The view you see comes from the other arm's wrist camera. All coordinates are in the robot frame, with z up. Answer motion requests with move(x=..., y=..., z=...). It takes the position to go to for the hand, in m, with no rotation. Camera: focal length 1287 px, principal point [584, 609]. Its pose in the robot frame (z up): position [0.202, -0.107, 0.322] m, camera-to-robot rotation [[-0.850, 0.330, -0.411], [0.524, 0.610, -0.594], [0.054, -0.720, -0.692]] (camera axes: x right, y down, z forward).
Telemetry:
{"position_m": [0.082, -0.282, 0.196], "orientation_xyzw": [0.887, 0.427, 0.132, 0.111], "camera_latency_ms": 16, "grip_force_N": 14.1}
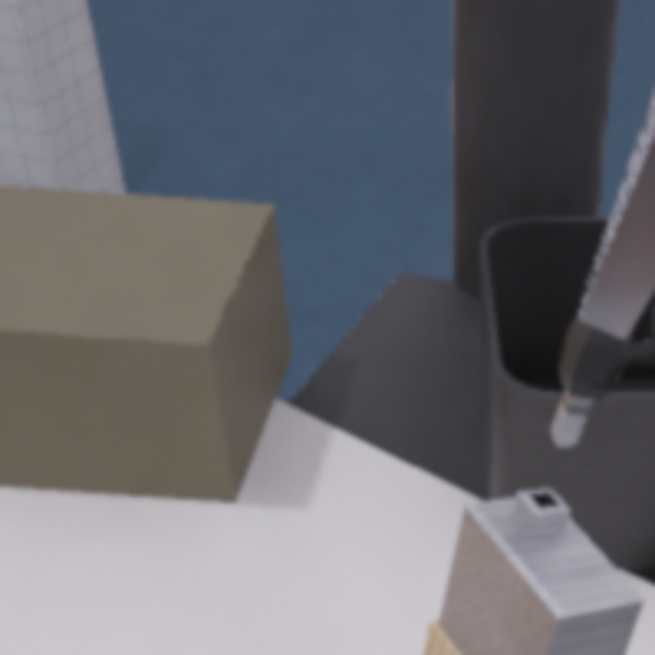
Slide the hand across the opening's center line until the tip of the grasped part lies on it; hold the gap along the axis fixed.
move(x=0.087, y=-0.276, z=0.197)
